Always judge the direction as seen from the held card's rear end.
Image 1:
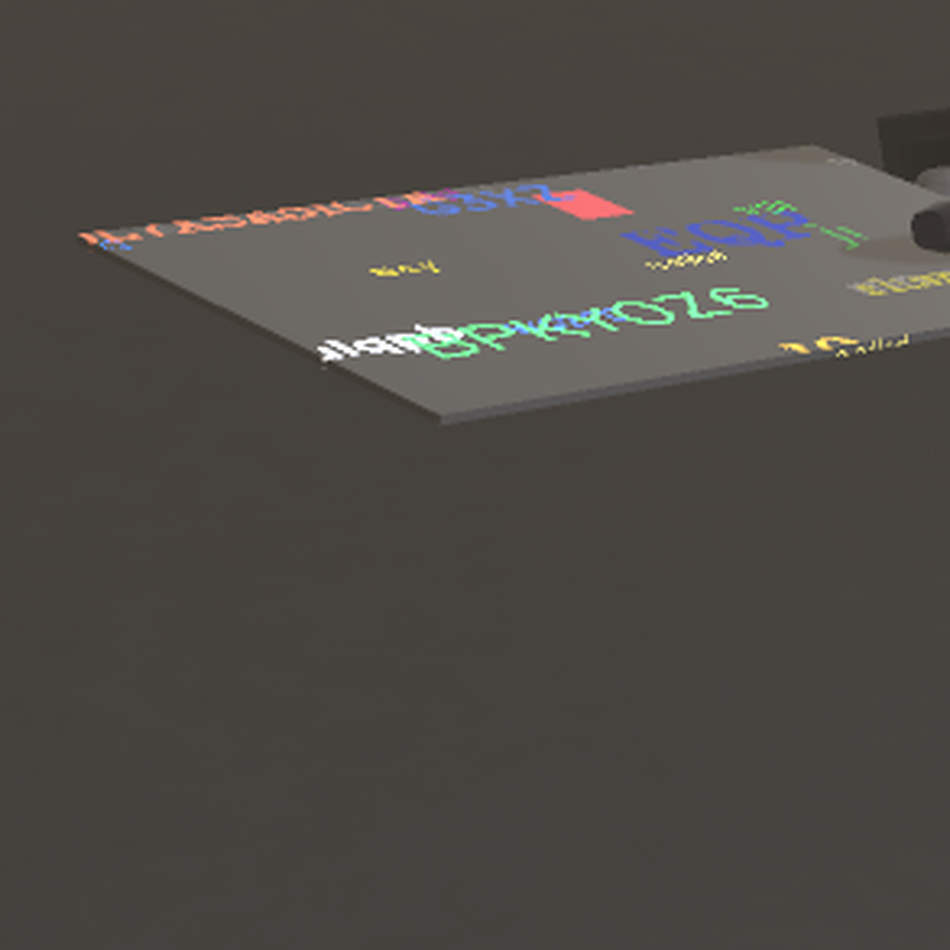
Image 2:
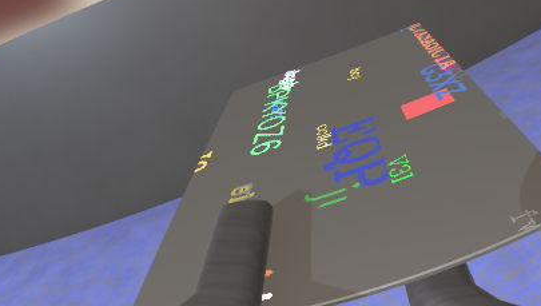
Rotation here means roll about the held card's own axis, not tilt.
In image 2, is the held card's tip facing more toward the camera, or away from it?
away

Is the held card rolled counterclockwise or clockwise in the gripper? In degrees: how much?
19.6° counterclockwise
